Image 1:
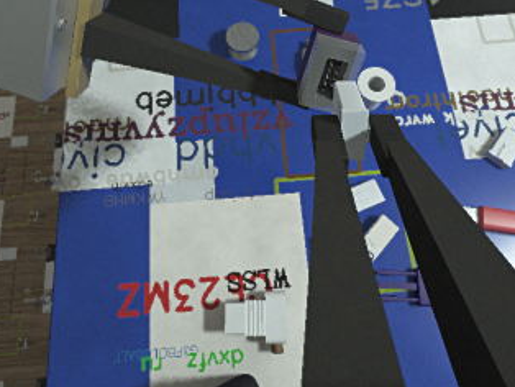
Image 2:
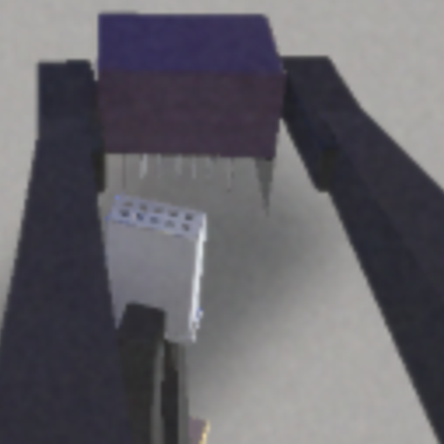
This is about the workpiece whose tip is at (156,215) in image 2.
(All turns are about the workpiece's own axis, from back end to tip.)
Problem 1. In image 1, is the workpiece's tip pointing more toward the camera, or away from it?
away
